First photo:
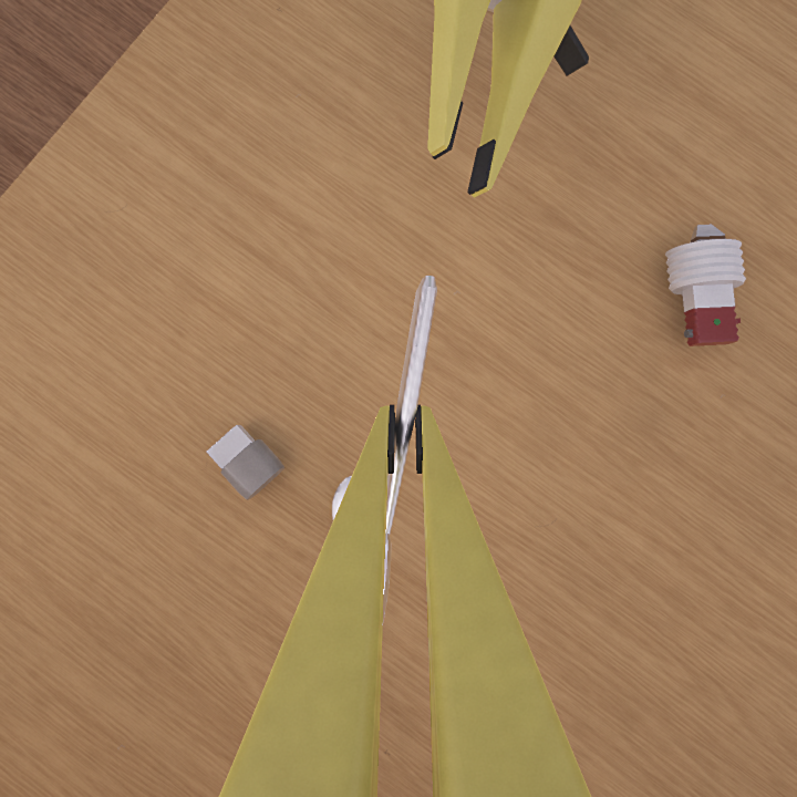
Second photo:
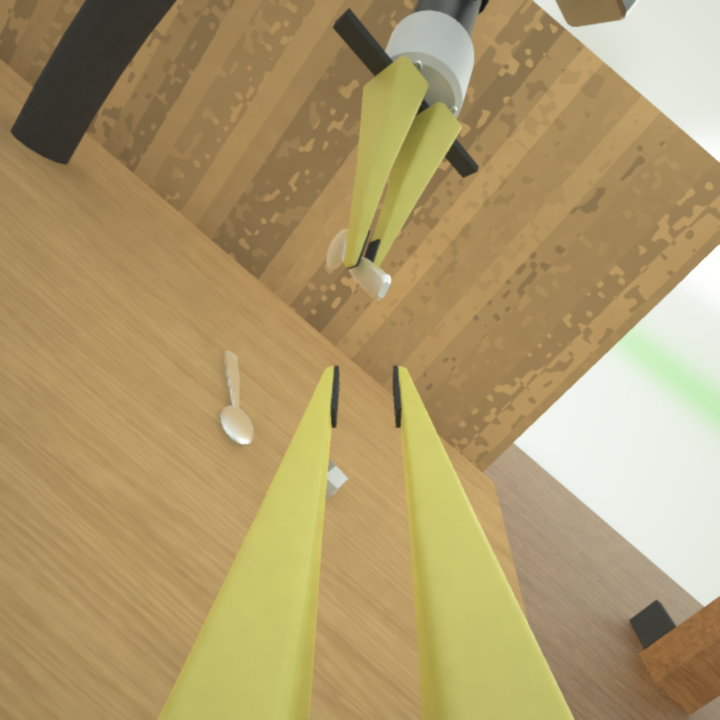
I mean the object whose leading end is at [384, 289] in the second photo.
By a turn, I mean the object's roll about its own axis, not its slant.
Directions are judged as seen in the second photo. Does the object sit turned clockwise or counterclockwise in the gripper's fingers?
counterclockwise
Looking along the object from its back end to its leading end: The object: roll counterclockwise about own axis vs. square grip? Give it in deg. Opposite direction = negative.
-10
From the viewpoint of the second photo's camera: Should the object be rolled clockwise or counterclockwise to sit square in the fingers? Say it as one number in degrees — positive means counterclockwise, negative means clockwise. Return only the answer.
-10
